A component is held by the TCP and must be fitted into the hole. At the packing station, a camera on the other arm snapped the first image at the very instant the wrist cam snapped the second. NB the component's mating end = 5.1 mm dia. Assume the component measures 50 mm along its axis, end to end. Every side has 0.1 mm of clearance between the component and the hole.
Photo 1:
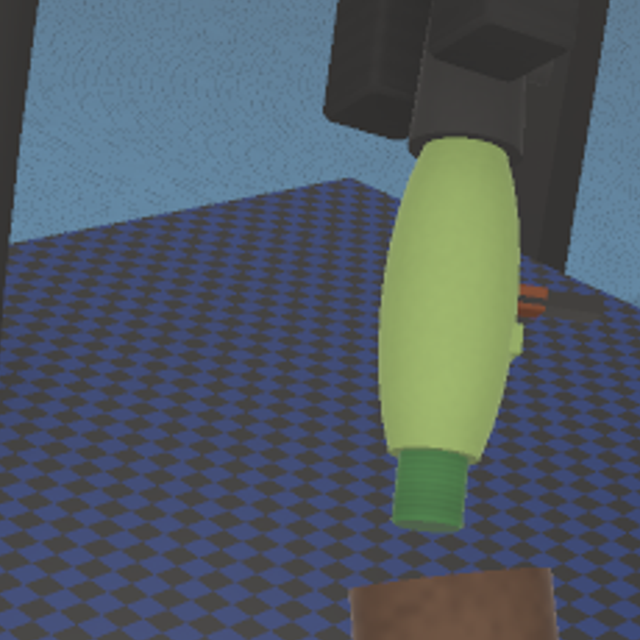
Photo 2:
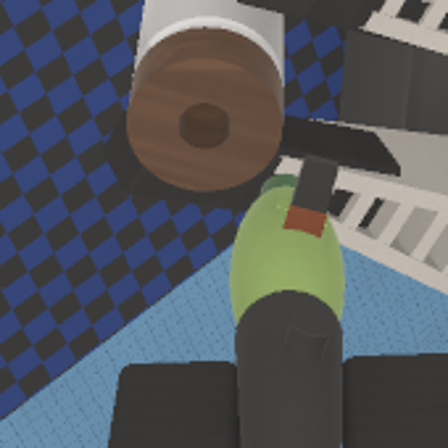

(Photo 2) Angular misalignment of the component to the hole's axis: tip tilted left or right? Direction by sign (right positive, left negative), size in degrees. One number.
0

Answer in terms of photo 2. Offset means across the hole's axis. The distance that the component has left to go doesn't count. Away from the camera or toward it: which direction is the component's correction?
Toward the camera.

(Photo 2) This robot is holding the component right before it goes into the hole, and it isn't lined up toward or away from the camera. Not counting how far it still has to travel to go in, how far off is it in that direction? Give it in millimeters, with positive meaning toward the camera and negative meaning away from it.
-5.5 mm

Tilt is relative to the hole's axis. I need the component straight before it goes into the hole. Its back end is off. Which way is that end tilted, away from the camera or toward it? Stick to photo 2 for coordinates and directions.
Toward the camera.

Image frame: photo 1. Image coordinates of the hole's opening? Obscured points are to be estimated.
[450, 578]

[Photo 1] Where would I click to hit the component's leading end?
[426, 526]

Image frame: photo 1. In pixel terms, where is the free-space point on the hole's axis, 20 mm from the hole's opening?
[426, 316]

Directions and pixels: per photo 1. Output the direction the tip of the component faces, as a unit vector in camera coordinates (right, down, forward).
[-0.08, 0.93, -0.37]

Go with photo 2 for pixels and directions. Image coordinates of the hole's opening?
[204, 126]

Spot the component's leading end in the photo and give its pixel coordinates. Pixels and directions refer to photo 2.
[285, 196]

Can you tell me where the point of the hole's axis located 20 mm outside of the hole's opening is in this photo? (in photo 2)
[194, 255]

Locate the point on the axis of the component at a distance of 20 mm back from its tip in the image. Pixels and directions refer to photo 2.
[287, 293]

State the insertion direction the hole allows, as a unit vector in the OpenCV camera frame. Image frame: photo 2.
[-0.01, -0.39, 0.92]

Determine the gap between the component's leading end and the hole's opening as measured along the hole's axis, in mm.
3.4

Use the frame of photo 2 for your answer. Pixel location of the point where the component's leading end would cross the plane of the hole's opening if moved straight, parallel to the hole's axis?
[285, 176]

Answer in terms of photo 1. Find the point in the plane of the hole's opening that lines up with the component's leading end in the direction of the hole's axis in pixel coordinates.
[431, 575]

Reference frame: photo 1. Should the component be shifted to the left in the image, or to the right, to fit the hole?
It should be shifted to the right.

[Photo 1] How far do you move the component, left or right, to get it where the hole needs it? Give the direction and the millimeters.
1.4 mm right
